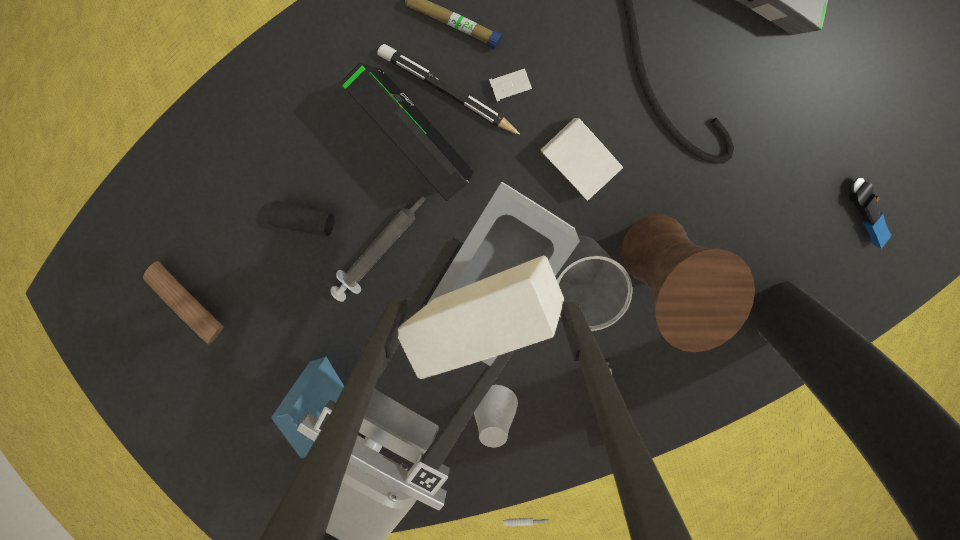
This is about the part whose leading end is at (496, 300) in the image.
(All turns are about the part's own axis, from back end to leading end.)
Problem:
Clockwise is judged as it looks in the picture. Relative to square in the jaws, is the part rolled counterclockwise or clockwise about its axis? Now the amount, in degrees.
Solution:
Counterclockwise, 25°
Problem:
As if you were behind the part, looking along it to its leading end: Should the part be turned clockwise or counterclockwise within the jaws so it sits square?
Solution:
Clockwise
